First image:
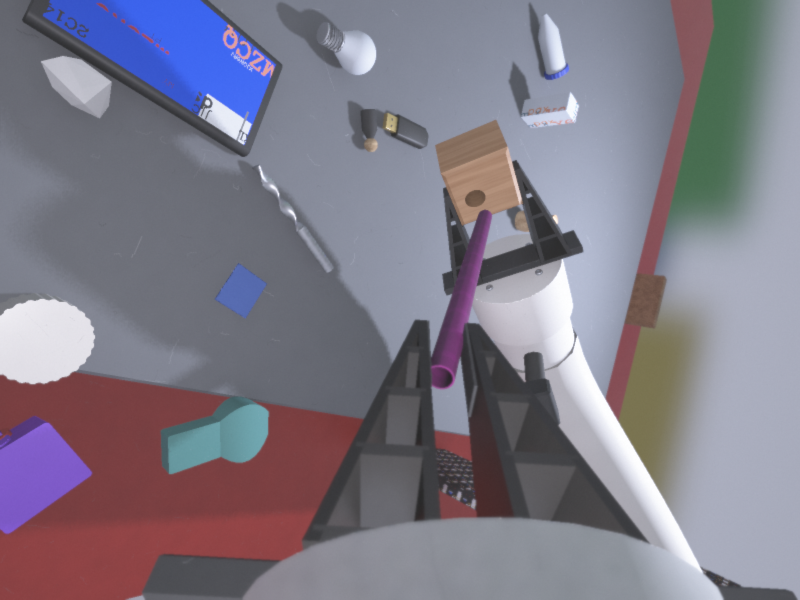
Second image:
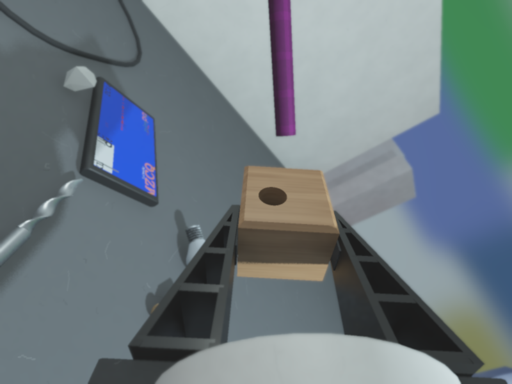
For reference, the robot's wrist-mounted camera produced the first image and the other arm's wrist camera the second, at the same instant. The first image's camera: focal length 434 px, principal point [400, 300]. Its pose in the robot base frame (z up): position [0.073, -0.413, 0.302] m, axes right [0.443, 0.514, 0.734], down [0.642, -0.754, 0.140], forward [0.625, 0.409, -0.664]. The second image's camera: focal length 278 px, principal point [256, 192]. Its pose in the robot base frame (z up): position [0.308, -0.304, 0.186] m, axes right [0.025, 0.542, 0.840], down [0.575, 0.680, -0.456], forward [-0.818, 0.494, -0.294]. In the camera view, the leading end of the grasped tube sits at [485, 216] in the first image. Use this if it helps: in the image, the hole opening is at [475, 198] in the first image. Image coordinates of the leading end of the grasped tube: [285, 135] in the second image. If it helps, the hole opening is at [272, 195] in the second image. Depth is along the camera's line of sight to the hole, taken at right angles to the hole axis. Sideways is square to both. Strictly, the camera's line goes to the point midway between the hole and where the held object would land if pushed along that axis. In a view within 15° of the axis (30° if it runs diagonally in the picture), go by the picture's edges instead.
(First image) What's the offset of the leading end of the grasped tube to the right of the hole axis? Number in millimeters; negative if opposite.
2.4

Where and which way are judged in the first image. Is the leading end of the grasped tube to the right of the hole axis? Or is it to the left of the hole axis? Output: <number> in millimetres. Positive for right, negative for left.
2.4

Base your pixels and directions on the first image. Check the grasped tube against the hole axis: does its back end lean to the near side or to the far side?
near side

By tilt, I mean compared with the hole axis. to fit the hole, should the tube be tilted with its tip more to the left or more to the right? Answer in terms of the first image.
left

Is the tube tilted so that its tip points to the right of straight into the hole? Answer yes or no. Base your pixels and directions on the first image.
yes

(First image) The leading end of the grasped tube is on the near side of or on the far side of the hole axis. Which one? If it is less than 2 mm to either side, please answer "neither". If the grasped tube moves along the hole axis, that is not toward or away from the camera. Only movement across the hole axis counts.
near side

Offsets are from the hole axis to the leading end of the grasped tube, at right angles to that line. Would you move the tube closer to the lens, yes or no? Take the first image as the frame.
No
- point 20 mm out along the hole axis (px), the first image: [481, 219]
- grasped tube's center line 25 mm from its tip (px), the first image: [480, 231]
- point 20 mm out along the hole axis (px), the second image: [277, 155]
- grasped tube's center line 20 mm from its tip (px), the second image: [283, 79]
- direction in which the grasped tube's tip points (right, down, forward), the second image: [0.08, 0.97, 0.25]
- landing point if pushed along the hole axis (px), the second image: [278, 188]
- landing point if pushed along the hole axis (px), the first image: [477, 189]
